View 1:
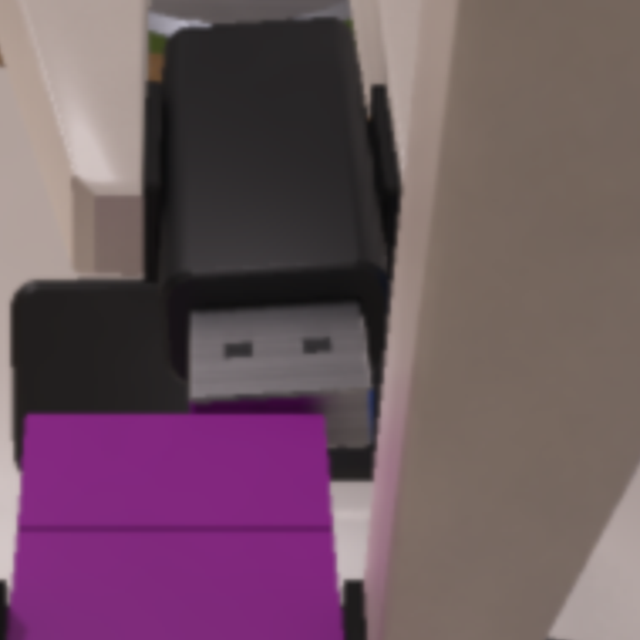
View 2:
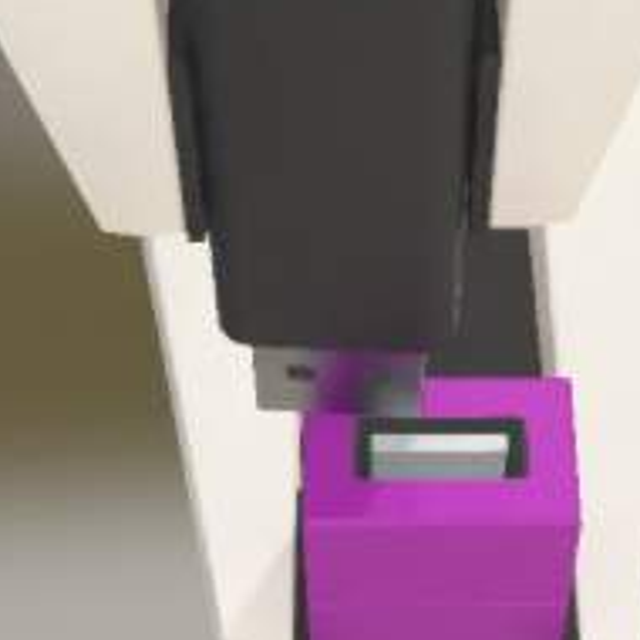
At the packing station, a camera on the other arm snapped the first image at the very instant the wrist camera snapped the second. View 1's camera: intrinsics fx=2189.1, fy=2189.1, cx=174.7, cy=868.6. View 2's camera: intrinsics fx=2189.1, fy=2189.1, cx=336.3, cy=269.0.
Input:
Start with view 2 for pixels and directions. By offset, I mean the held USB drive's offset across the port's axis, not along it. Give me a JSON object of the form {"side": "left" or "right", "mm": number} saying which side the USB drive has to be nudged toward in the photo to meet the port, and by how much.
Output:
{"side": "right", "mm": 7}
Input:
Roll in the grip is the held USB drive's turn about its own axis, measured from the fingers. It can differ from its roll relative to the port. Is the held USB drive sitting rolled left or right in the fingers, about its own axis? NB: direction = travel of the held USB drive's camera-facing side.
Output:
left
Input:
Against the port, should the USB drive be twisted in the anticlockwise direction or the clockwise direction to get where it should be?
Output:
anticlockwise
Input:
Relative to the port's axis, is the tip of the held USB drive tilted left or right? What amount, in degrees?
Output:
0 deg
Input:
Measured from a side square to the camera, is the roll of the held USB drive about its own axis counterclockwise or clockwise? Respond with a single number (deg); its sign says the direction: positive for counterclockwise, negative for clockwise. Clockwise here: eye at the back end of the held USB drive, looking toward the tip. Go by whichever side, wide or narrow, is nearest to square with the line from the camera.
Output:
-5
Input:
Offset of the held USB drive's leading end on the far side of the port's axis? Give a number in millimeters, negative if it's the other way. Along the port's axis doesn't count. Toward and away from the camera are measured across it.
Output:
5
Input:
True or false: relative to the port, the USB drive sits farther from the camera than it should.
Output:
True
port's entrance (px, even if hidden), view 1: (175, 486)
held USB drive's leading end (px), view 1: (281, 423)
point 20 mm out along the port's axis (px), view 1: (175, 330)
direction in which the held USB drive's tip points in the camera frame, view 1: [0.00, 0.70, -0.71]
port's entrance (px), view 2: (440, 448)
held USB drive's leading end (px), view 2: (341, 389)
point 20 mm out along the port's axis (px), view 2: (448, 293)
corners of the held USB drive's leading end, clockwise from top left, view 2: (261, 358), (425, 366), (422, 420), (256, 411)
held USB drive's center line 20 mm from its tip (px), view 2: (337, 230)
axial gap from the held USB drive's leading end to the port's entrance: 0 mm
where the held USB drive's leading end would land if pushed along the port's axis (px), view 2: (341, 390)
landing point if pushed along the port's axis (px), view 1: (281, 424)
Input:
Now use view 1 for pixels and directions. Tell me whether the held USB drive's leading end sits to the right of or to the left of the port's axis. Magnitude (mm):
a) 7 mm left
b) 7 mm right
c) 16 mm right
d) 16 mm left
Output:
b
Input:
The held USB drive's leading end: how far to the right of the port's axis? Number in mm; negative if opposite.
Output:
7
